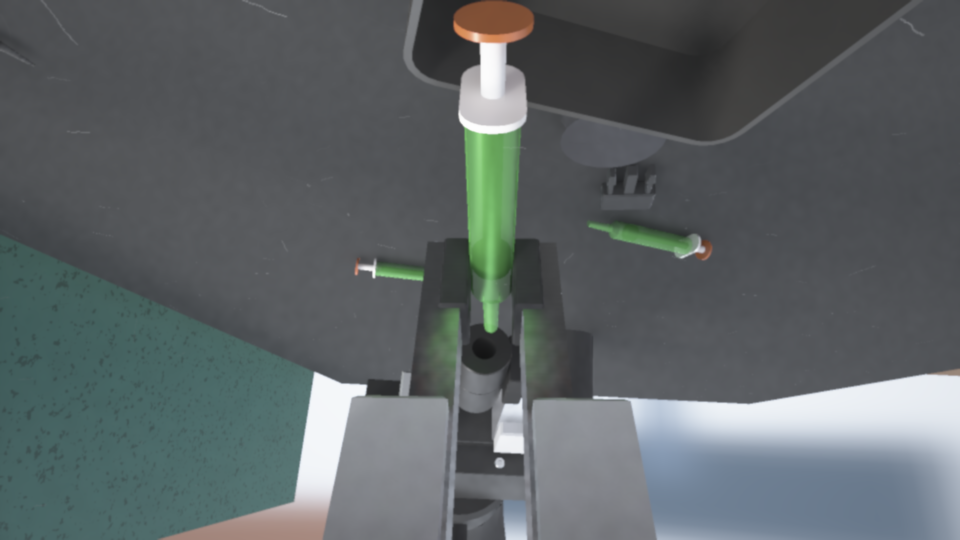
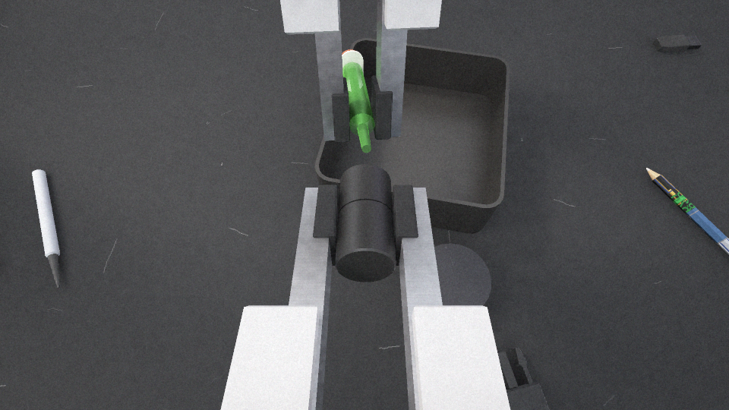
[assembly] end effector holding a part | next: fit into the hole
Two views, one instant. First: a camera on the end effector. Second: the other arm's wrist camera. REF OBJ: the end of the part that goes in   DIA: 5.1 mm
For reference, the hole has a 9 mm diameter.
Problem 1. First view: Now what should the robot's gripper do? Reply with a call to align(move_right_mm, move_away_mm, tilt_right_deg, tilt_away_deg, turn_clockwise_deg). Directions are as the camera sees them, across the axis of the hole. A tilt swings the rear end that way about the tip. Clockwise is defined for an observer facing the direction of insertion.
align(-0.7, 1.4, 7, -5, 0)
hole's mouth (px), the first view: (484, 348)
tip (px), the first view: (491, 327)
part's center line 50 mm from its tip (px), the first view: (491, 214)
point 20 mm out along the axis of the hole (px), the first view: (490, 321)
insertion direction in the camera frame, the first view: [-0.09, 0.56, 0.82]
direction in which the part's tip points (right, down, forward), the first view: [0.01, 0.66, 0.75]
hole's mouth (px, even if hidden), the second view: (365, 182)
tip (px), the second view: (366, 148)
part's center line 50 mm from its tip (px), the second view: (356, 96)
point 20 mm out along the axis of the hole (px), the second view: (365, 150)
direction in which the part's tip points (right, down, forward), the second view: [0.10, 0.66, -0.74]
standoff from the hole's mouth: 19.0 mm
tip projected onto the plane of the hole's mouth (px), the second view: (366, 179)
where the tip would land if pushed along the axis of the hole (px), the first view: (485, 352)
